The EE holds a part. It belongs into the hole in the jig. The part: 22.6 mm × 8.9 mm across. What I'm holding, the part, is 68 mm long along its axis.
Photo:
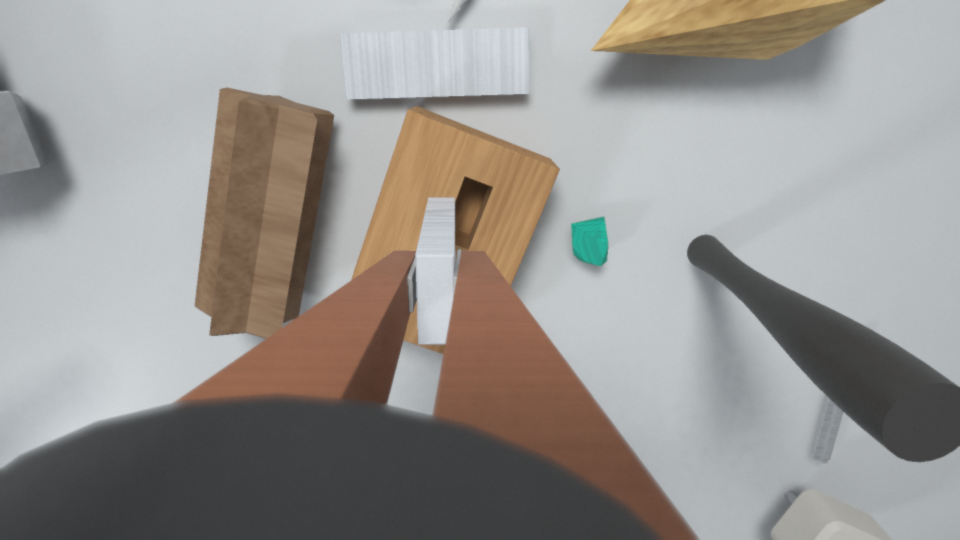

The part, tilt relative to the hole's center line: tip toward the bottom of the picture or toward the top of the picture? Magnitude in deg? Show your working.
Tip at x=442, y=229
50 mm back along its center line: x=437, y=276
If it were straight, that would be at x=430, y=275
The difference has a component of 1.9 px toward the bottom of the picture
At about 3.59 px/mm, that's 1.9 / 3.59 = 0.5 mm
Its rear end leans asin(0.5 / 50) = 1° that way, so its tip points toward the top of the picture
Answer: 1° up

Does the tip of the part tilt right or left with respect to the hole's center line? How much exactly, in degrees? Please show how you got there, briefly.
Tip at x=442, y=229
50 mm back along its center line: x=437, y=276
If it were straight, that would be at x=430, y=275
The difference has a component of 7.5 px right
At about 3.78 px/mm, that's 7.5 / 3.78 = 2.0 mm
Its rear end leans asin(2.0 / 50) = 2° that way, so its tip points left
Answer: 2° left

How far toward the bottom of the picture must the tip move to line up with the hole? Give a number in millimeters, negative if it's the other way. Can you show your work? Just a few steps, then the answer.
Tip at x=442, y=229, hole at x=466, y=213
Gap along the axis ≈ 7.8 mm
Pushed straight in, it lands at x=443, y=224
Its miss has a component of 11.0 px toward the bottom of the picture
Scale that way ≈ 2.75 px/mm
Offset = 11.0 / 2.75 = 4.0 mm
Answer: -4.0

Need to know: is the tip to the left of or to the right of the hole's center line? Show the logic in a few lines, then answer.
Tip at x=442, y=229, hole at x=466, y=213
Gap along the axis ≈ 7.8 mm
Pushed straight in, it lands at x=443, y=224
Its miss has a component of 23.3 px left
Scale that way ≈ 2.81 px/mm
Offset = 23.3 / 2.81 = 8.3 mm
Answer: Left

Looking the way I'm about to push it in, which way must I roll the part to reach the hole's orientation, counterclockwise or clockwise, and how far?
Clockwise, 21°.

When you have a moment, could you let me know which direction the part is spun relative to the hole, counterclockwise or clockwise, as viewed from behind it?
Counterclockwise
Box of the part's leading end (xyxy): [428, 197, 455, 261]
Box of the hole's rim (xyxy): [440, 176, 493, 249]
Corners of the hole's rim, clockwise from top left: x=464, y=176, x=493, y=186, x=468, y=249, x=440, y=239
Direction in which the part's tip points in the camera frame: [-0.04, -0.32, 0.95]
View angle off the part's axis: 14°
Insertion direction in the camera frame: [0.00, -0.31, 0.95]
